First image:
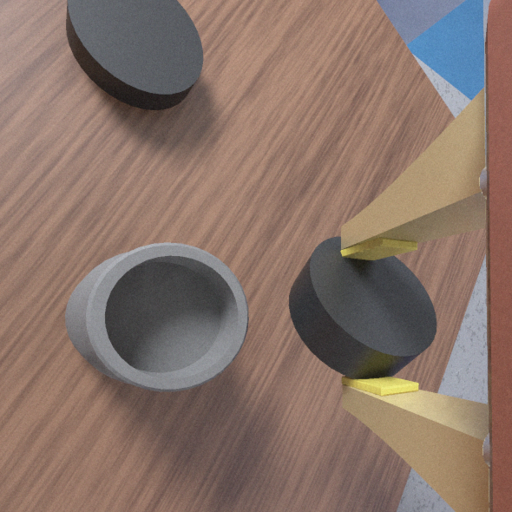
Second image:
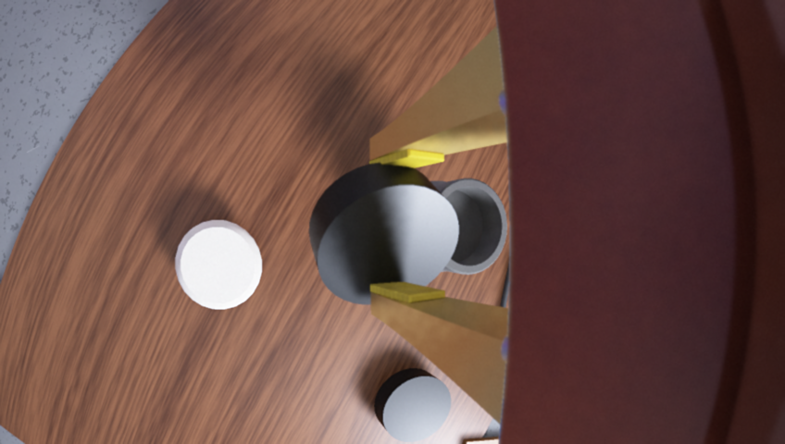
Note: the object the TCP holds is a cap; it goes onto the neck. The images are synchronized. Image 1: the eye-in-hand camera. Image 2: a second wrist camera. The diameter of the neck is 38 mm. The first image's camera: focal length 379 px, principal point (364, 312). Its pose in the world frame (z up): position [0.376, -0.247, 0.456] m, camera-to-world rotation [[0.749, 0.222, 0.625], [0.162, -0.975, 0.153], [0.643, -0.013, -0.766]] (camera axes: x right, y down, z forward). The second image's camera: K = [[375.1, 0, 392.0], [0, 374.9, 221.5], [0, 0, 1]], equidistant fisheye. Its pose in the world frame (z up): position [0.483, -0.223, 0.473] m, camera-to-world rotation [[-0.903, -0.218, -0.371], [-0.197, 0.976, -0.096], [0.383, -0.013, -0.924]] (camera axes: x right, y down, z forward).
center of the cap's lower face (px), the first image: (352, 319)
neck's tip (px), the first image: (178, 317)
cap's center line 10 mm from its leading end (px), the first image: (370, 299)
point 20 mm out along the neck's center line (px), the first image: (203, 316)
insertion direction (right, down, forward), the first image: [-0.64, 0.01, 0.77]
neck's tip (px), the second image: (471, 226)
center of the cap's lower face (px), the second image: (376, 223)
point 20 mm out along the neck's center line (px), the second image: (503, 226)
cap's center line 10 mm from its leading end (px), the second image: (387, 243)
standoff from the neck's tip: 14.9 mm
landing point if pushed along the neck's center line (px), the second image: (361, 223)
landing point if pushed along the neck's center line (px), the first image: (324, 319)

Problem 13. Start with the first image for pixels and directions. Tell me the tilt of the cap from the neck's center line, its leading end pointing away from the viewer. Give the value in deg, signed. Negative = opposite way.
1

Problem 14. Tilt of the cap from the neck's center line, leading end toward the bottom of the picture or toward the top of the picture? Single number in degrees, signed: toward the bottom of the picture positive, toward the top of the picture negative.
34

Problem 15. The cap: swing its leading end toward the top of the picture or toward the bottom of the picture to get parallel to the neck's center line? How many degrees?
34 degrees up

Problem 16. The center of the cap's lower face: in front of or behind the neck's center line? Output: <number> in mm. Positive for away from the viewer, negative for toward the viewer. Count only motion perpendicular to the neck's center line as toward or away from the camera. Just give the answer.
44.8

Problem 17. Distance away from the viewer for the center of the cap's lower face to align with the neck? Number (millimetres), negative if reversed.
-44.8

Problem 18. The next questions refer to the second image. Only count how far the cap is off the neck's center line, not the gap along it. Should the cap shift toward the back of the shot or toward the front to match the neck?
Toward the back

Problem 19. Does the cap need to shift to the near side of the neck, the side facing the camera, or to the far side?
far
